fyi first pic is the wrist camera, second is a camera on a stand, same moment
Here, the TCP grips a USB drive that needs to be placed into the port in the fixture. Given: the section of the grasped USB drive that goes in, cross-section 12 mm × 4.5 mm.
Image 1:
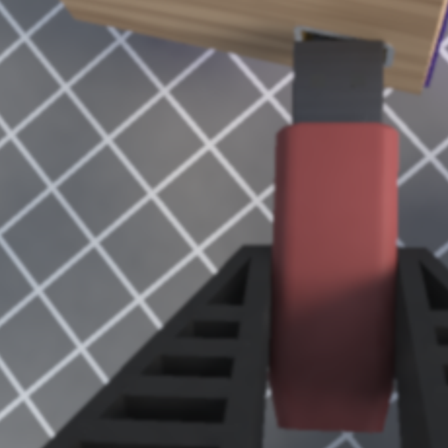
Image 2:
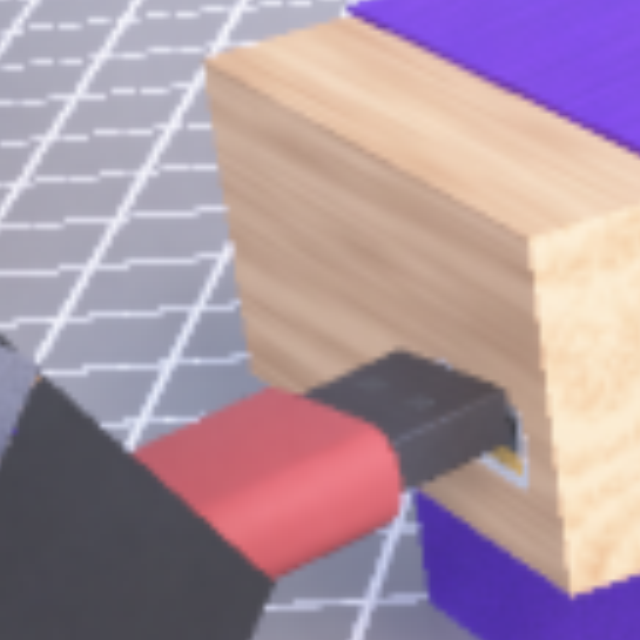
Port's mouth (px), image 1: [343, 46]
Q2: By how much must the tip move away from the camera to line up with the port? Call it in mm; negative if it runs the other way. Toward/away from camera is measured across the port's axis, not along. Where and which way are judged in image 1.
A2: 2.7
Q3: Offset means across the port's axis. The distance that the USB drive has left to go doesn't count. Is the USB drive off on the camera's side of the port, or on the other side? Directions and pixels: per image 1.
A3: the camera's side
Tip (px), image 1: [338, 47]
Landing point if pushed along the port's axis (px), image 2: [476, 387]
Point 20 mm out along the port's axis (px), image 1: [303, 181]
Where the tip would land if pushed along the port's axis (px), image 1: [341, 36]
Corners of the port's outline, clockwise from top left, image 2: [442, 370], [516, 417], [523, 478], [449, 429]
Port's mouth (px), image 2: [482, 423]
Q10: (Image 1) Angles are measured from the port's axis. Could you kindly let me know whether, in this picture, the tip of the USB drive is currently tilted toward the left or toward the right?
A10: The tip is tilted toward the left.
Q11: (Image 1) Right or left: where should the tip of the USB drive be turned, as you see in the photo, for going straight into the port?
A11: right
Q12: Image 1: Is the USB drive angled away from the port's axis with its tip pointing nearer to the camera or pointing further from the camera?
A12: Further
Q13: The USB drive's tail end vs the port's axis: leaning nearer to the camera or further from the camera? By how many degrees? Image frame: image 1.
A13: Nearer, 2°
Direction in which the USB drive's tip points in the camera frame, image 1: [0.03, -1.00, 0.08]
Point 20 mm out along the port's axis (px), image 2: [238, 500]
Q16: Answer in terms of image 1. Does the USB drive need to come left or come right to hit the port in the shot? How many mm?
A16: Right, 0.7 mm
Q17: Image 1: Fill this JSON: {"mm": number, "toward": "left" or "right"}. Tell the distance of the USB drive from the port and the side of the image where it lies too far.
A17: {"mm": 0.7, "toward": "left"}
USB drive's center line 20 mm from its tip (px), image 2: [248, 493]
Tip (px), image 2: [456, 393]
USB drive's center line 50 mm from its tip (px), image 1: [329, 417]
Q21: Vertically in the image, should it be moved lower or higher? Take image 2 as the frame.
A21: Lower
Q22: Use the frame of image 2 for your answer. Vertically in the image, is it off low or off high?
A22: High
